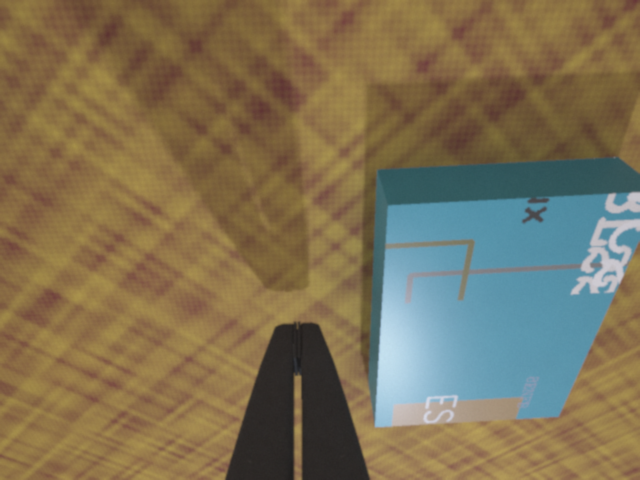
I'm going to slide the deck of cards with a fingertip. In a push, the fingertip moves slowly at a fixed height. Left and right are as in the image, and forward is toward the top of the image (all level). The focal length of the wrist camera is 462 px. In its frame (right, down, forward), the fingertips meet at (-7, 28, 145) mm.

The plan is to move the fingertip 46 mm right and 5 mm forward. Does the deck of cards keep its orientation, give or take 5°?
Yes.
